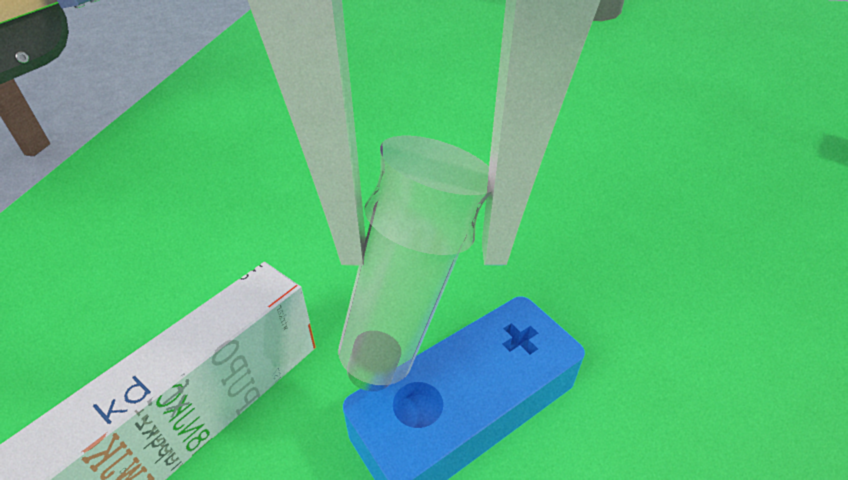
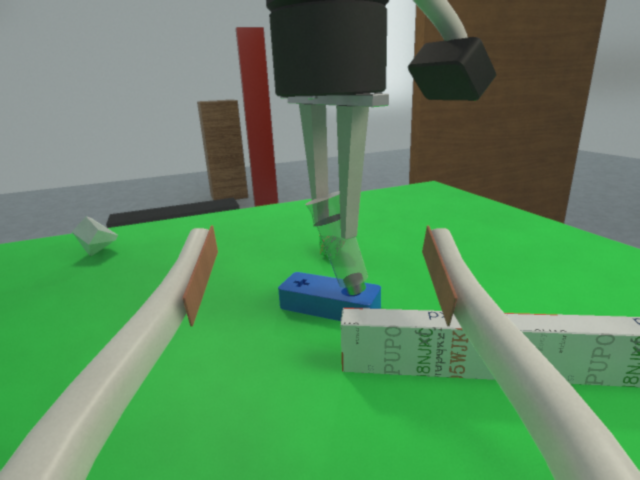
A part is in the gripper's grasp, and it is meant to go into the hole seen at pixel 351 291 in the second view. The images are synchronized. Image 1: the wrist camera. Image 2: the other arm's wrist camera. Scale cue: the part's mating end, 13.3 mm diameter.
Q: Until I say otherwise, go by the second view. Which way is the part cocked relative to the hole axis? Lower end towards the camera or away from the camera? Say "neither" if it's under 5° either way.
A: towards
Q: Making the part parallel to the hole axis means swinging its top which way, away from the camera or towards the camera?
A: towards
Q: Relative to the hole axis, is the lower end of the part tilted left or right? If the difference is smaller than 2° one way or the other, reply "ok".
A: right
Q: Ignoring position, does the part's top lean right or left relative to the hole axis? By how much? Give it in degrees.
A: left, 18°
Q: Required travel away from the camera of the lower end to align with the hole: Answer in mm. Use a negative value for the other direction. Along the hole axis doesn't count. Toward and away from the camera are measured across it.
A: +13.9
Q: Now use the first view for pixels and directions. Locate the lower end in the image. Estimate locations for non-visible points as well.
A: (369, 373)
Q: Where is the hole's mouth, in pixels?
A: (418, 404)
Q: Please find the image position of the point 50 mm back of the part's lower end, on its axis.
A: (418, 227)
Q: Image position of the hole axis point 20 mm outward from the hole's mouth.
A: (417, 364)
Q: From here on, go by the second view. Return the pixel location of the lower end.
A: (357, 290)
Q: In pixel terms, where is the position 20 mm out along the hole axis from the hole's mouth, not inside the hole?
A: (350, 266)
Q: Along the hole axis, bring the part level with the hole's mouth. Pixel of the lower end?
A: (357, 301)
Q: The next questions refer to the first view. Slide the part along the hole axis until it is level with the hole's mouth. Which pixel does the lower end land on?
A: (371, 389)
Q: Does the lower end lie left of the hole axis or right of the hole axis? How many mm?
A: left, 13.1 mm
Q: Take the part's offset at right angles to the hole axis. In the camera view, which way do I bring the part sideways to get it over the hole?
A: To the right
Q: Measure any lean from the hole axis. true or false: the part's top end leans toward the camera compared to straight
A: false
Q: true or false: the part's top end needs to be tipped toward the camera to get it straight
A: true
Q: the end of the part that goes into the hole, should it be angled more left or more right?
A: right
